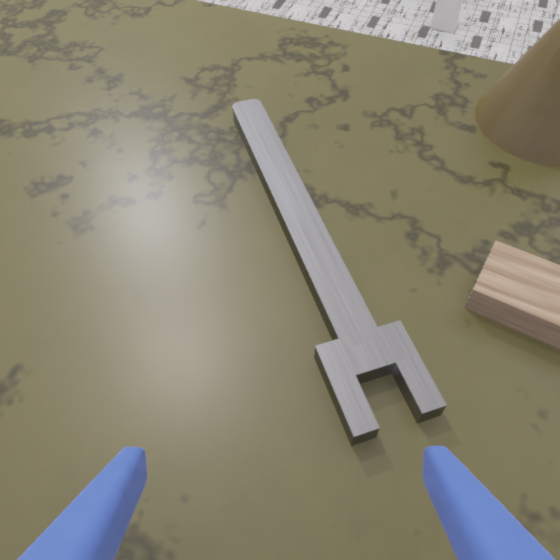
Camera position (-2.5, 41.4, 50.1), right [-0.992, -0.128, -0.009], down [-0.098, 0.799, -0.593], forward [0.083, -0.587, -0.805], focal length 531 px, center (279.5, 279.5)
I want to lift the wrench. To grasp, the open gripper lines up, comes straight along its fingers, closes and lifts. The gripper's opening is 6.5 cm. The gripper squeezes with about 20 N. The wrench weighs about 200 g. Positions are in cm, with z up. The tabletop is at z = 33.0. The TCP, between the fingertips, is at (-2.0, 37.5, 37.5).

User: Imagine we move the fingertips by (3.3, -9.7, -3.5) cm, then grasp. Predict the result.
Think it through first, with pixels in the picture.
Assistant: Open fingertips: (152, 238) and (314, 237)
Their height above the table: 1.0 cm
Way in: a finger hits the wrench at (318, 249).
Answer: A finger hits the wrench on the way in.

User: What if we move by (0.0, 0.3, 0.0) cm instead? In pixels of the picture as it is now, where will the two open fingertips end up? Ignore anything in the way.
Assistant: (142, 479) and (423, 478)

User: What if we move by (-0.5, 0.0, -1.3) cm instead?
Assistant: (177, 483) and (433, 482)

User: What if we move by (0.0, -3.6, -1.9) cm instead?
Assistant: (192, 364) and (406, 363)

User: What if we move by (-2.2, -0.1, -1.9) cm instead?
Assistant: (244, 493) and (494, 492)

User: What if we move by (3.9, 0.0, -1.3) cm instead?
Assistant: (14, 461) and (262, 460)
